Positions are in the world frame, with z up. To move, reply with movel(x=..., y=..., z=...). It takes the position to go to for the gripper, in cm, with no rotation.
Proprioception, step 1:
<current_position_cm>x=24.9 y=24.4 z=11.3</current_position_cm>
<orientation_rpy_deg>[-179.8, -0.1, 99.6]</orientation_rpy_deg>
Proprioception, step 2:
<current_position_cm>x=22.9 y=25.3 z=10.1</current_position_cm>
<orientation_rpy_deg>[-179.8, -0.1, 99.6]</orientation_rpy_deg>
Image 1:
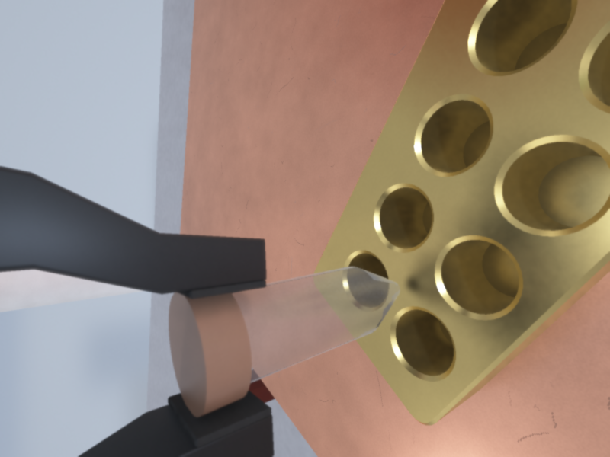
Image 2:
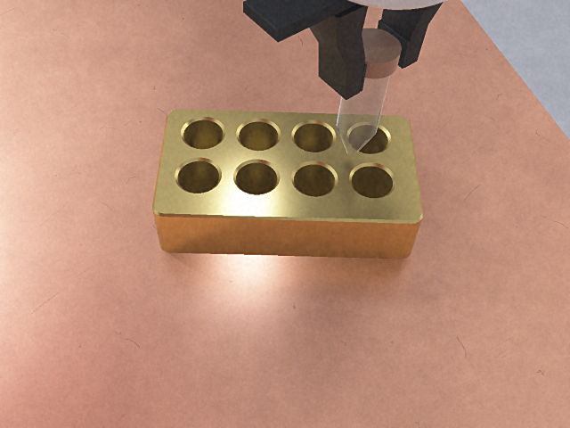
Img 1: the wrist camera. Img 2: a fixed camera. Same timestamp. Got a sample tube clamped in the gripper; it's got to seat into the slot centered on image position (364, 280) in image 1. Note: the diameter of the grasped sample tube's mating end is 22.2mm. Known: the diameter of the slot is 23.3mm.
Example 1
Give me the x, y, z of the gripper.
x=22.9 y=25.3 z=10.1
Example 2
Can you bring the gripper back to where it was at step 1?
movel(x=24.9, y=24.4, z=11.3)
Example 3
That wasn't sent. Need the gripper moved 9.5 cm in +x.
movel(x=32.4, y=25.3, z=10.1)
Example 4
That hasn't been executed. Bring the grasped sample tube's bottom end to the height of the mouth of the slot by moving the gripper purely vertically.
movel(x=22.9, y=25.3, z=9.5)
